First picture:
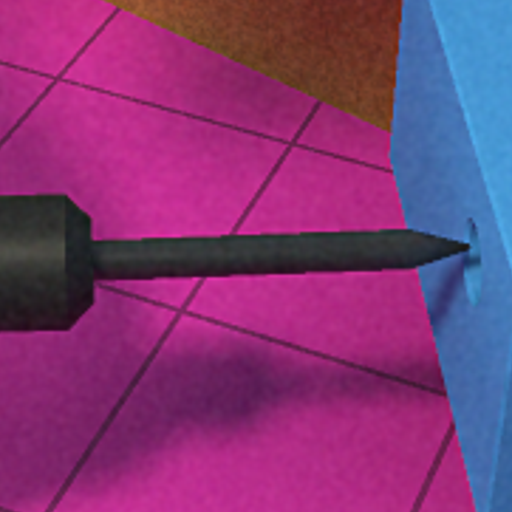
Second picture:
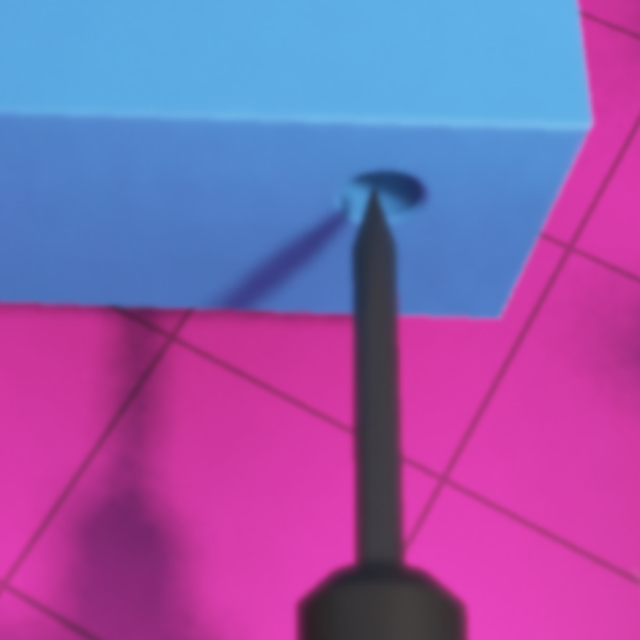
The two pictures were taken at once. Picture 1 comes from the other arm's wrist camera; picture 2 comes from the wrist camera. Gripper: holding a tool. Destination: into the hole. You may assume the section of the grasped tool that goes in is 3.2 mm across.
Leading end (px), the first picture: (469, 247)
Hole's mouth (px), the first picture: (472, 262)
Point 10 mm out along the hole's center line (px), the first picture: (345, 268)
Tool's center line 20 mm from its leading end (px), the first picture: (215, 256)
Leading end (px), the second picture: (373, 192)
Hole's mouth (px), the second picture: (381, 198)
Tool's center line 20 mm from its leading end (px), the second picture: (377, 440)
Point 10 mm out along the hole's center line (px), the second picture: (384, 315)
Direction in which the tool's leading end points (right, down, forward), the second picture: [0.06, -0.90, 0.43]
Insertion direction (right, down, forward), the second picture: [0.05, -0.90, 0.42]
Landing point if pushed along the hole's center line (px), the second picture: (373, 190)
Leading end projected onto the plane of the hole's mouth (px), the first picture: (471, 246)
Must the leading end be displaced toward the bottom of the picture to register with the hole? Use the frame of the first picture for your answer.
Yes
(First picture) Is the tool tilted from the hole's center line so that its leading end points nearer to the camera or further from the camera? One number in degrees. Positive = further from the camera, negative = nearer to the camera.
0
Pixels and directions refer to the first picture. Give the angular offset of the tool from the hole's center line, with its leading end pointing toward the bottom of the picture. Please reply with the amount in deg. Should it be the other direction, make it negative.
0
